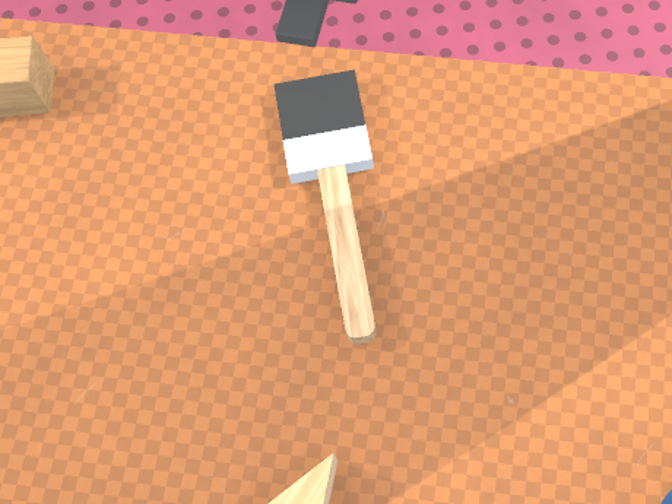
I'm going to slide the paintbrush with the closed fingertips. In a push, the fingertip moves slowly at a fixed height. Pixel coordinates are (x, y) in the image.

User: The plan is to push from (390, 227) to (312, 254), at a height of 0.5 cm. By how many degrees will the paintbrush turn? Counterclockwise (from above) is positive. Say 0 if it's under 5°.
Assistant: -22
